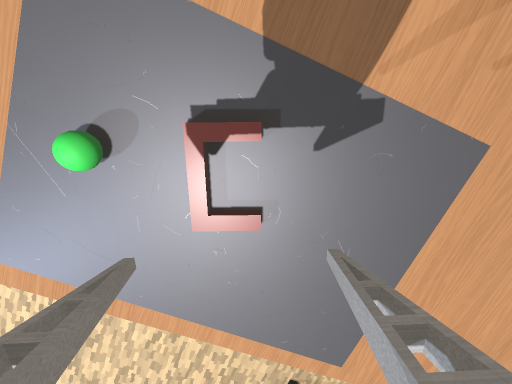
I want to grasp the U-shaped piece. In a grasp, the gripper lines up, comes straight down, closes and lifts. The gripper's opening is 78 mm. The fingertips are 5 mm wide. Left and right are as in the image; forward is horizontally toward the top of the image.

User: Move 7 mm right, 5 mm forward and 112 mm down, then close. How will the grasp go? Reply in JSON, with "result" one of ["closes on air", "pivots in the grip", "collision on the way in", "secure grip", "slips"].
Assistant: {"result": "collision on the way in"}
